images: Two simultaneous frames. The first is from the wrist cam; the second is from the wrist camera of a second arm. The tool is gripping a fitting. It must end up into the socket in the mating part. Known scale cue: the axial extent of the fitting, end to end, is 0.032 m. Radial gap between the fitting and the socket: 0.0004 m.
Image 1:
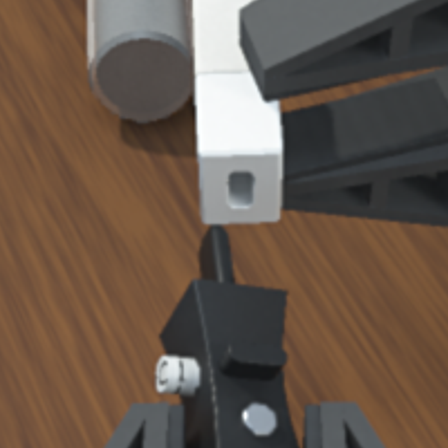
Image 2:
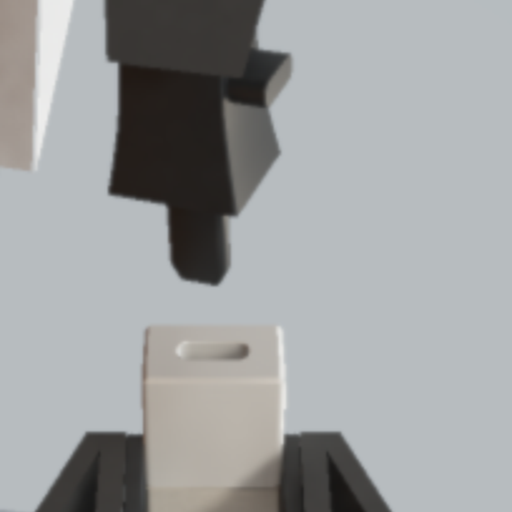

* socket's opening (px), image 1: x=240, y=190
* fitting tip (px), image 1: x=211, y=234
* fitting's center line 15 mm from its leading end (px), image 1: x=227, y=356
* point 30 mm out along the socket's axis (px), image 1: x=255, y=435
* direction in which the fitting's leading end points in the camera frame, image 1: [-0.12, -0.88, 0.45]
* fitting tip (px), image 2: x=201, y=278
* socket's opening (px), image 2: x=213, y=350
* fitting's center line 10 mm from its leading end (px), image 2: x=195, y=172
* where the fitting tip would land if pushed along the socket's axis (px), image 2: x=201, y=329
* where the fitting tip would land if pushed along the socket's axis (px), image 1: x=210, y=197
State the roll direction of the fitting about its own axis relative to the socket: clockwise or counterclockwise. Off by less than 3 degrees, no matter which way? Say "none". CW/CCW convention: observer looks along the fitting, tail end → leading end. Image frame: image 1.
clockwise
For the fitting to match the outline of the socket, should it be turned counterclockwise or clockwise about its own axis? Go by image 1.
counterclockwise
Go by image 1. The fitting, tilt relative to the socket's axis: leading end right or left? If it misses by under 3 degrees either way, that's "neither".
left
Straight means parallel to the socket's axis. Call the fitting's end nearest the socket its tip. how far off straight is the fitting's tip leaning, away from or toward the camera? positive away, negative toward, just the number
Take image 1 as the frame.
-2°
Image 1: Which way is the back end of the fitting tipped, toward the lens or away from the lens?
Away from the lens
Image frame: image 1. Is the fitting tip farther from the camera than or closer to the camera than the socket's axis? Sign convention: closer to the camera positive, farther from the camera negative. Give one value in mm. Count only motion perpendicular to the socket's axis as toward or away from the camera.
-1
